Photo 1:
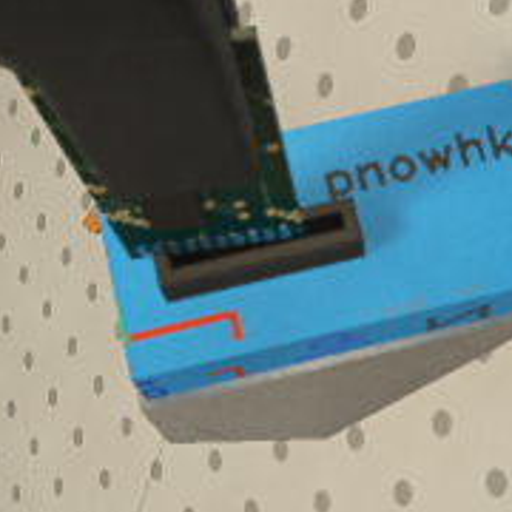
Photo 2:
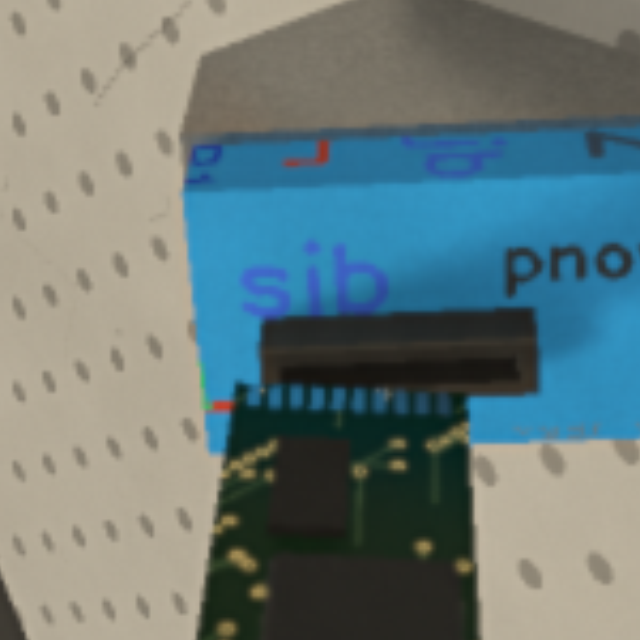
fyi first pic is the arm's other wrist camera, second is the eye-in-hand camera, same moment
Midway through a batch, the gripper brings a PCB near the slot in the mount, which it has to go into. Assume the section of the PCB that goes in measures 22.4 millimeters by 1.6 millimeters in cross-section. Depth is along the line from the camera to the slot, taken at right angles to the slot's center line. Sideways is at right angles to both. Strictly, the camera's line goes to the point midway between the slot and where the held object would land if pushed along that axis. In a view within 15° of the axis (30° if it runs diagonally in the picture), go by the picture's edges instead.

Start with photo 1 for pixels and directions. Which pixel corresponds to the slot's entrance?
(256, 240)
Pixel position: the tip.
(218, 242)
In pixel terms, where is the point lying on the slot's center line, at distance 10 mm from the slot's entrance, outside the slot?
(245, 210)
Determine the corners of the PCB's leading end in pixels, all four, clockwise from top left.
(130, 248), (303, 224), (305, 236), (131, 260)
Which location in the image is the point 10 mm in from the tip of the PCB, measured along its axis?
(204, 211)
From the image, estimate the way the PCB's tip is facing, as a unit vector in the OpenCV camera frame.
[0.00, 0.26, 0.97]
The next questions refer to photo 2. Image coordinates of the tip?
(351, 393)
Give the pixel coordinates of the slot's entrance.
(399, 374)
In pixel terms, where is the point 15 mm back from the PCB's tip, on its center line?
(346, 489)
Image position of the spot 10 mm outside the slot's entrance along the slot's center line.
(399, 434)
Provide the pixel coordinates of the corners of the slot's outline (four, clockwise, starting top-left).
(278, 366), (519, 357), (520, 381), (280, 391)
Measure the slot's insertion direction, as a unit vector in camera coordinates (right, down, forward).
[0.01, -0.34, 0.94]
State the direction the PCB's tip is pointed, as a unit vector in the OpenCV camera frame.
[0.01, -0.34, 0.94]
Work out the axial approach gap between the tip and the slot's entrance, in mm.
3
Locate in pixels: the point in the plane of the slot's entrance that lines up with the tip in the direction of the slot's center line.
(351, 377)
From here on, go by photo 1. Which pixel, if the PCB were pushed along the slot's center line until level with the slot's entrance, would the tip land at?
(221, 250)
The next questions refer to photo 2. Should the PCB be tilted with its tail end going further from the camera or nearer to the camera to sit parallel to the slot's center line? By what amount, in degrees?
0°
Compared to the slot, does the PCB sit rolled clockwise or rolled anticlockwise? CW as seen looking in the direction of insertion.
Clockwise
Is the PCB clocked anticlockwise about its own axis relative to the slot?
No
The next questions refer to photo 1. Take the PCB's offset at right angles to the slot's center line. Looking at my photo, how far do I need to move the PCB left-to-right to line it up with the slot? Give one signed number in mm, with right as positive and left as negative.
+5 mm
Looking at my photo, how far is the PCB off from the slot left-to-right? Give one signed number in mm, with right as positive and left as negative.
-5 mm
